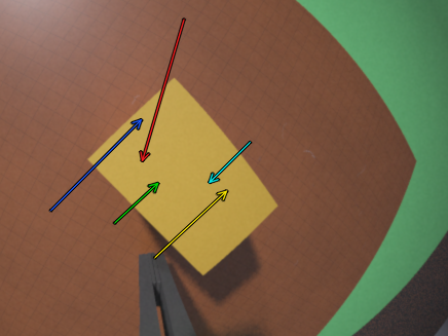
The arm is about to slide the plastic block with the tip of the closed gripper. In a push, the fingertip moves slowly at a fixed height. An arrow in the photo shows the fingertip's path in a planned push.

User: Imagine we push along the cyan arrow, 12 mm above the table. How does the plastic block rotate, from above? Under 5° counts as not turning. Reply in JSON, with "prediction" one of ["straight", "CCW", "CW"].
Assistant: {"prediction": "CW"}
